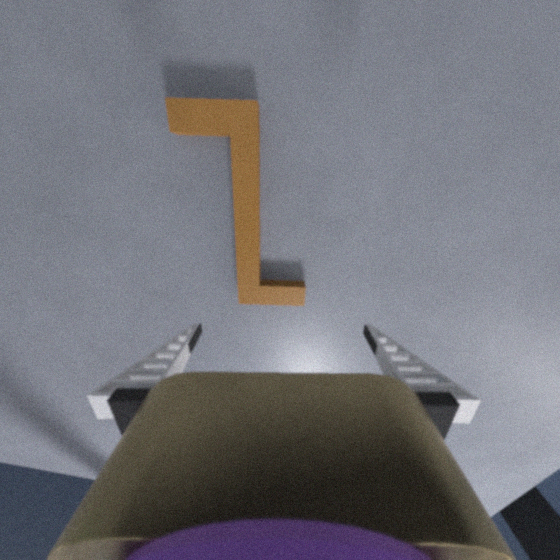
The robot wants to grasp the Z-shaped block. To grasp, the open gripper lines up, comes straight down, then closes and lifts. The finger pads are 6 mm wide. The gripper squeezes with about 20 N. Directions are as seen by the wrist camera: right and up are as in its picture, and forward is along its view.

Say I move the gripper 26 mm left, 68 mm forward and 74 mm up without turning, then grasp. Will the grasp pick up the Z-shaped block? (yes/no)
yes

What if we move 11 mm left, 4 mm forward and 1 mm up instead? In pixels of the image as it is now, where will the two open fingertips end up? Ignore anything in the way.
[185, 324] and [342, 326]

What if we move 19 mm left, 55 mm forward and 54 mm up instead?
[200, 247] and [314, 247]
